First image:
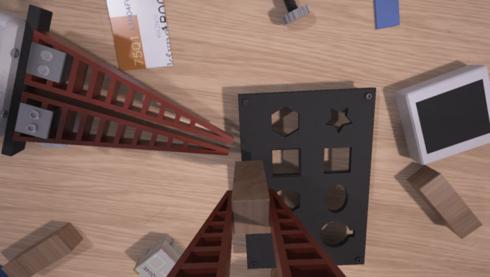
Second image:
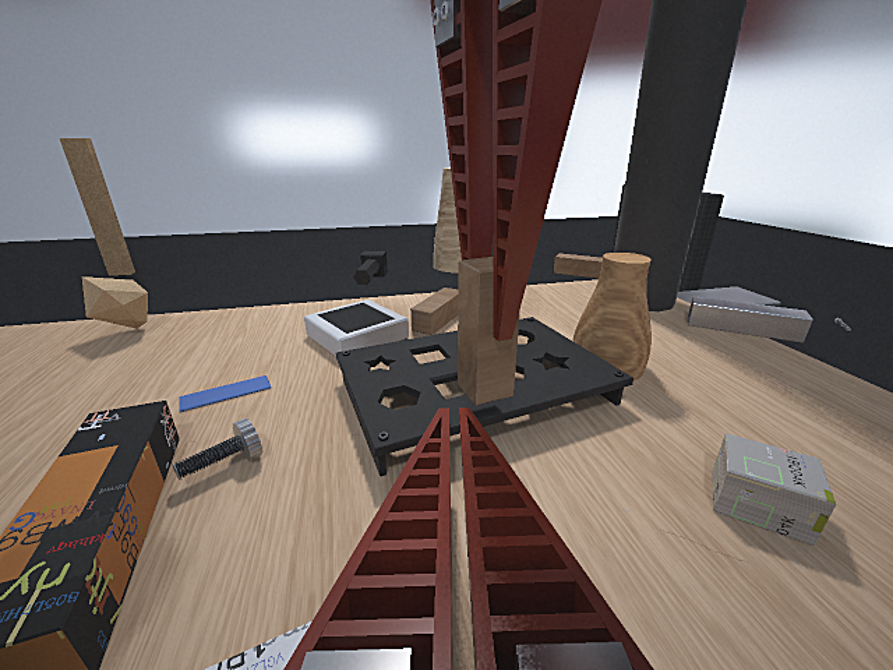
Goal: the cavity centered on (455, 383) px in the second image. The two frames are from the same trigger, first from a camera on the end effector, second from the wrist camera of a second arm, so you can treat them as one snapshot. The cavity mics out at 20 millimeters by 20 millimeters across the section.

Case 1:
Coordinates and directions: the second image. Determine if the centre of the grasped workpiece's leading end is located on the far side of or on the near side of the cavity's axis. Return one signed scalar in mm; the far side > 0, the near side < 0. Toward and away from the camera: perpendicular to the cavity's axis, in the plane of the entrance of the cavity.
-23
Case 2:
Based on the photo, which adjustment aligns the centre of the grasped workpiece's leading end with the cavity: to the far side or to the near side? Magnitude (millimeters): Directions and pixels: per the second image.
23 mm to the far side
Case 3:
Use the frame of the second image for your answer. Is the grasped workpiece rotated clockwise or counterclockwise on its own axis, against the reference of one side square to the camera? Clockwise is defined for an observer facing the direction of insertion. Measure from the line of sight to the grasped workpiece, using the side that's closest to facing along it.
counterclockwise
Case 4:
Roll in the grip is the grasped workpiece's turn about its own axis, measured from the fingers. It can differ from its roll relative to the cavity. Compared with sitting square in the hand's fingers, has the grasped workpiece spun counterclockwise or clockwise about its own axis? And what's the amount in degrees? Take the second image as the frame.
0°
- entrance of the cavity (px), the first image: (286, 163)
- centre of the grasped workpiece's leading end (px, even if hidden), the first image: (249, 173)
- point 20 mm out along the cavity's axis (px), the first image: (290, 173)
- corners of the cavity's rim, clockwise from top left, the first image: (272, 150), (299, 149), (299, 175), (273, 176)
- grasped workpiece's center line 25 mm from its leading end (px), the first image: (250, 188)
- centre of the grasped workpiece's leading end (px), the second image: (484, 390)
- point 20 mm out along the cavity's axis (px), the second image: (455, 350)
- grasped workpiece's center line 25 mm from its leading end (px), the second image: (486, 342)
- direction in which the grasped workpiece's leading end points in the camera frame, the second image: [0.00, 0.91, 0.42]
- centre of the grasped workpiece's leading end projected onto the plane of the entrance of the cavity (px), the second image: (483, 410)
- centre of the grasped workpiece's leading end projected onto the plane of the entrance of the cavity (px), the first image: (249, 167)
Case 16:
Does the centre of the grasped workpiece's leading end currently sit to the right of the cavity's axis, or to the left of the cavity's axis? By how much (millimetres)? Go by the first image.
27 mm left
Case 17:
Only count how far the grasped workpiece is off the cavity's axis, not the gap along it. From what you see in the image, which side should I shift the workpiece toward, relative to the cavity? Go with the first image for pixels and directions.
The right
